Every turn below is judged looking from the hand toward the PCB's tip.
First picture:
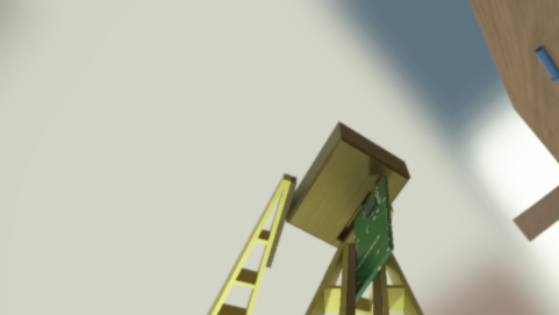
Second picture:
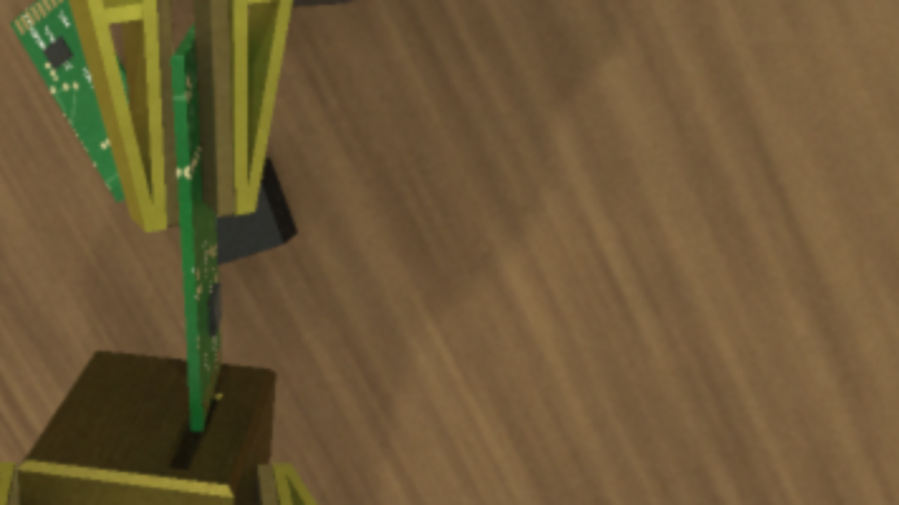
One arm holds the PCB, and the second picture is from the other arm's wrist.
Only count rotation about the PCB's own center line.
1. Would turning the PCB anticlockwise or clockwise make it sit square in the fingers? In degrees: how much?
Anticlockwise, 30.1°
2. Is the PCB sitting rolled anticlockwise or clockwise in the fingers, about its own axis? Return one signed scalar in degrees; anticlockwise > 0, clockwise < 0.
-30.1
